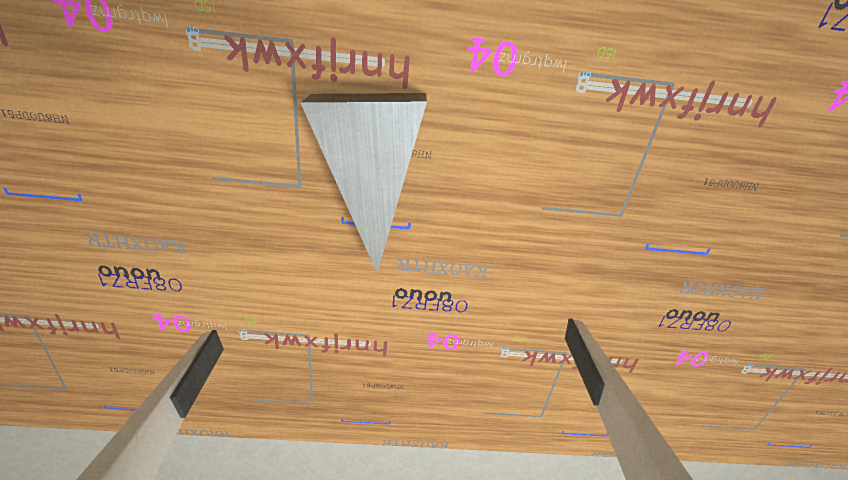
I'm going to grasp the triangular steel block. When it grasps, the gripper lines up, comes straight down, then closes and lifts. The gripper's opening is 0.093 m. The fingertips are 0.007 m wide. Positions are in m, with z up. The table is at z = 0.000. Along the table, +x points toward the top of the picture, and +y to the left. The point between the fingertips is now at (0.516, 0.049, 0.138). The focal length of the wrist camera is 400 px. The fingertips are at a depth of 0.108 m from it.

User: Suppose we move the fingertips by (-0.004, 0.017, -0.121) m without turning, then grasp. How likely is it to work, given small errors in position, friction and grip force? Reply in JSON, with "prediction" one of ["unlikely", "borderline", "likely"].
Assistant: {"prediction": "likely"}

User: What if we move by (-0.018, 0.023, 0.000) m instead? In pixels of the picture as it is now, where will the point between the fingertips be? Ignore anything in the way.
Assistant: (316, 380)
